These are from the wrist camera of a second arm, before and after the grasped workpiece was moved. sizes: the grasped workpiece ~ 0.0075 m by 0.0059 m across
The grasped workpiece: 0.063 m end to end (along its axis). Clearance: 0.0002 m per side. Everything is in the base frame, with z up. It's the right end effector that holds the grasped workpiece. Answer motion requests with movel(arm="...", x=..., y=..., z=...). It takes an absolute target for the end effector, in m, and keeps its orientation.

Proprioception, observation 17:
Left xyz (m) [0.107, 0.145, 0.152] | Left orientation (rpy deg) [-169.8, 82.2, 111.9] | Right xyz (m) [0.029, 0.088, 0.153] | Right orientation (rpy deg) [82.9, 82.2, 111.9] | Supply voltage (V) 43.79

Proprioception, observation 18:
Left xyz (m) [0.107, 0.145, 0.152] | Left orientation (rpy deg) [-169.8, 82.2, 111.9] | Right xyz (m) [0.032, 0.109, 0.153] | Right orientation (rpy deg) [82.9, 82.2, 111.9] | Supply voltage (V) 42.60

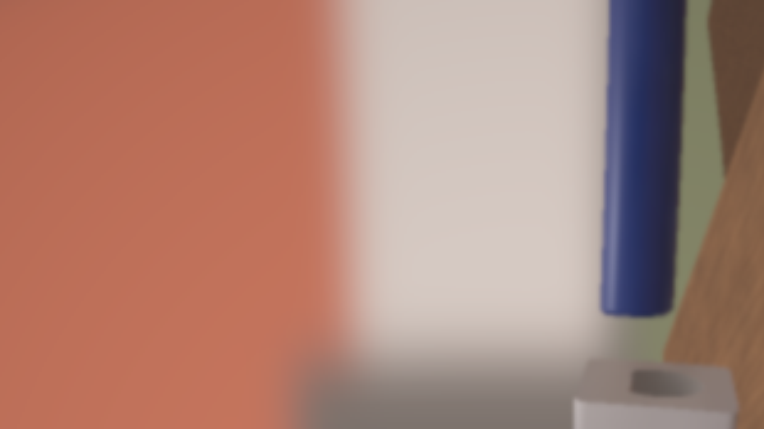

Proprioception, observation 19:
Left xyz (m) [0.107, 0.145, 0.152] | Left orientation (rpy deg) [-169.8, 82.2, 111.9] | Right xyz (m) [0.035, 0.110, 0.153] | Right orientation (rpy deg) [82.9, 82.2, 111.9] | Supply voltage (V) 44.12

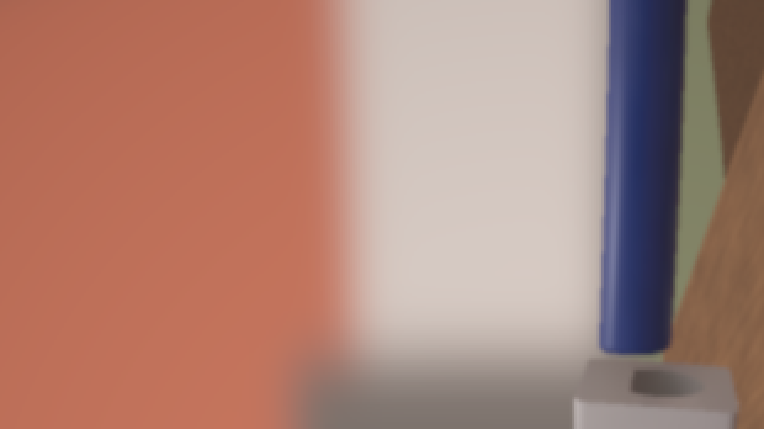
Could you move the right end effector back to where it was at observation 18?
movel(arm="right", x=0.032, y=0.109, z=0.153)

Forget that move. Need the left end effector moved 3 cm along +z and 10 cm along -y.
movel(arm="left", x=0.107, y=0.045, z=0.182)
